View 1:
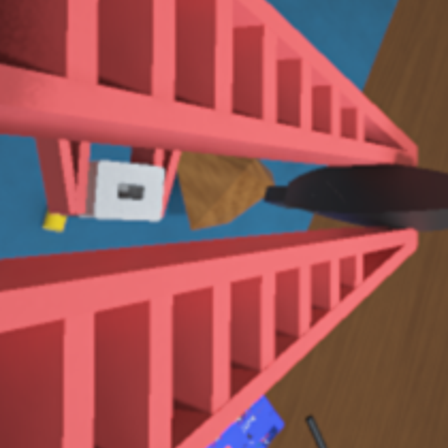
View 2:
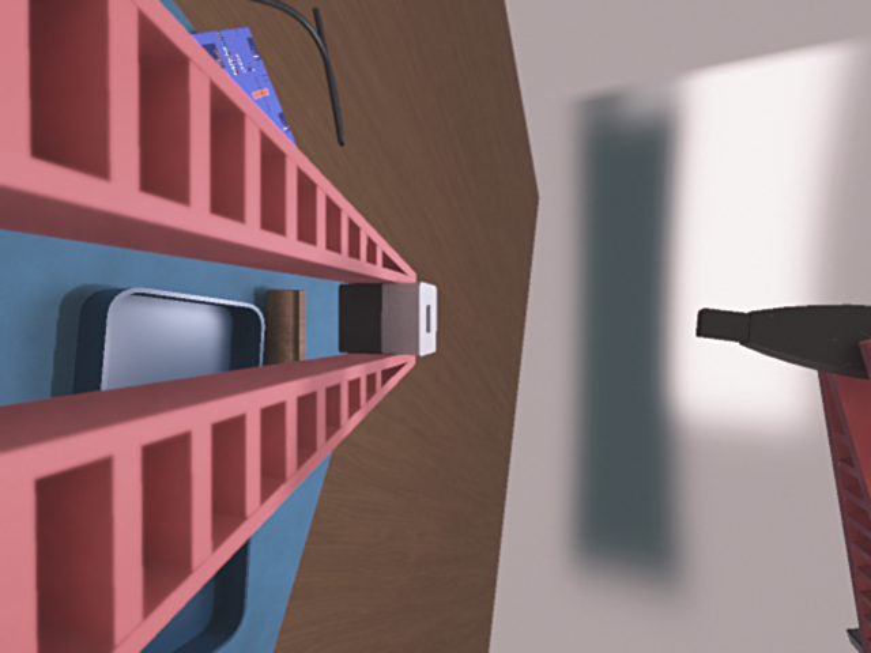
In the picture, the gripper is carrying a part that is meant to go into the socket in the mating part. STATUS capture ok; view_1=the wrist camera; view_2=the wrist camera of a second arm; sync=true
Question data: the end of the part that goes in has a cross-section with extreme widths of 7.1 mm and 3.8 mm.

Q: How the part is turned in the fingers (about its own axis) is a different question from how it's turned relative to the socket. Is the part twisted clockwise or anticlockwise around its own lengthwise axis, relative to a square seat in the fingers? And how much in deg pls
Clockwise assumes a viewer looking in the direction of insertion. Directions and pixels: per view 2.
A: Clockwise, 15 degrees

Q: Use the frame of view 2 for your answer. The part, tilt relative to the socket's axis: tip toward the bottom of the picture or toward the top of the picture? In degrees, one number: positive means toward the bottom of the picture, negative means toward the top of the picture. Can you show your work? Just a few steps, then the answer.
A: Tip at [699, 322]
30 mm back along its center line: [849, 340]
If it were straight, that would be at [851, 323]
The difference has a component of 17.1 px toward the bottom of the picture
At about 4.47 px/mm, that's 17.1 / 4.47 = 3.8 mm
Its back end leans asin(3.8 / 30) = 7° that way, so its tip points toward the top of the picture
Final answer: -7

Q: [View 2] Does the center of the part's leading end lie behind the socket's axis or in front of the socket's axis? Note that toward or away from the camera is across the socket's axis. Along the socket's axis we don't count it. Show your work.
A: View 2: tip at [699, 322], socket at [428, 319]
View 1: tip at [277, 197], socket at [131, 191]
Let g be the gap along the axis, d the offset away from view 2's camera, and s the offset downward in view 2
s ≈ 0.2 mm
In view 2 it looks 65.6 mm out along the axis: 0.96 g + 0.28 d = 65.6
In view 1 it looks 1.3 mm across the axis (down is positive): 1.0 d - 0.08 s = 1.3
Solving: g = 67.9 mm, d = 1.3 mm
Final answer: Behind

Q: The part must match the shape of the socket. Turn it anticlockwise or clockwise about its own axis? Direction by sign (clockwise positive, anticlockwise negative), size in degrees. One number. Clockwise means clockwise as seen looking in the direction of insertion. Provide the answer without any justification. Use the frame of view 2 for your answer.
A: -11
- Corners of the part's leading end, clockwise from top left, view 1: [265, 185], [292, 193], [288, 209], [261, 201]
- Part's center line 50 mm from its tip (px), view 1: [428, 198]
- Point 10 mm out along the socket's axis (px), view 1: [148, 191]
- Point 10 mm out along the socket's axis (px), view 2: [463, 319]
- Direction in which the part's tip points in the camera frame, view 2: [-0.96, -0.14, 0.25]
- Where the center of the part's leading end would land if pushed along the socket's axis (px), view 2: [429, 319]
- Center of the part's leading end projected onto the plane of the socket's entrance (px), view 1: [129, 196]
